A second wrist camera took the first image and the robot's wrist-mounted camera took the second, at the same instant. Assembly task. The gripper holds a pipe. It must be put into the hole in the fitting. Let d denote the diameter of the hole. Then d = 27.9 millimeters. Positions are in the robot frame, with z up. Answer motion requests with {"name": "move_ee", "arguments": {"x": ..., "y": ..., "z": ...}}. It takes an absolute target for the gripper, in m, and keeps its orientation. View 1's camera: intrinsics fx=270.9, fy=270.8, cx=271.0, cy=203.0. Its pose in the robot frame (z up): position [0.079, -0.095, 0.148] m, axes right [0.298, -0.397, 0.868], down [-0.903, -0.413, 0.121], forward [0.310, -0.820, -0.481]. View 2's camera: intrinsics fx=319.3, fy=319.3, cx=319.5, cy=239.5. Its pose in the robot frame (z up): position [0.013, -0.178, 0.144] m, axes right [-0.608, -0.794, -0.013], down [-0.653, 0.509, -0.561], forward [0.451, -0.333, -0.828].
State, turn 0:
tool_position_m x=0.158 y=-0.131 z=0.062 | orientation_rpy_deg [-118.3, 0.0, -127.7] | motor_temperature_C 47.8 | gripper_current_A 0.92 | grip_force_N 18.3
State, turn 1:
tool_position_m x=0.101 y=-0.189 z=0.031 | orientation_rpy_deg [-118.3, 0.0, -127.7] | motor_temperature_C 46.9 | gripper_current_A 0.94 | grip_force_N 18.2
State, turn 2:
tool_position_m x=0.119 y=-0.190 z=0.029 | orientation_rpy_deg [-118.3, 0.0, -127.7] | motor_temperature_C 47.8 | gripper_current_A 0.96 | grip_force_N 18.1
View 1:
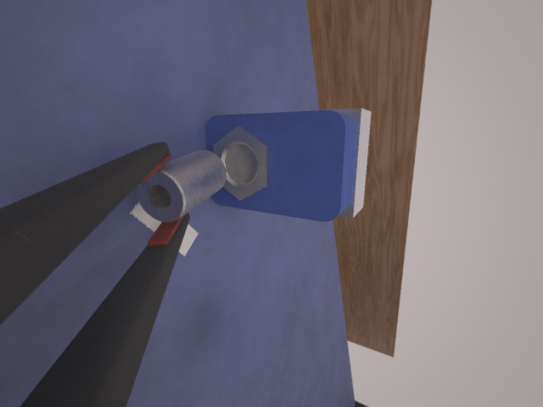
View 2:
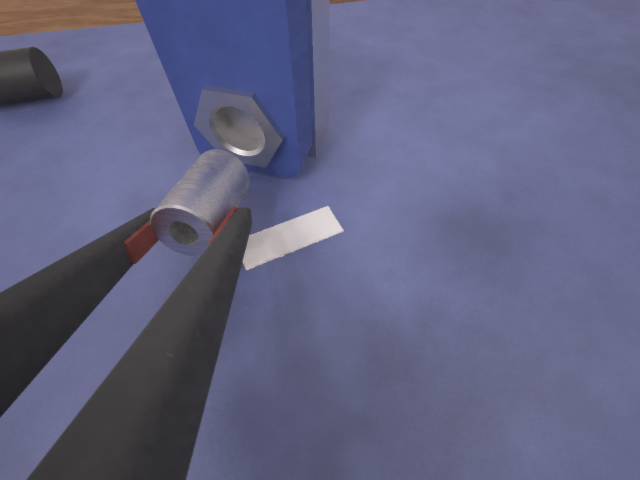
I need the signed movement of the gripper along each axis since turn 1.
x=0.018 y=-0.001 z=-0.002
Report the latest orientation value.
[-118.3, 0.0, -127.7]
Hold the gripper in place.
{"name": "move_ee", "arguments": {"x": 0.119, "y": -0.190, "z": 0.029}}
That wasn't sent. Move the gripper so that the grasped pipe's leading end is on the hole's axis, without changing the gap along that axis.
{"name": "move_ee", "arguments": {"x": 0.121, "y": -0.189, "z": 0.035}}
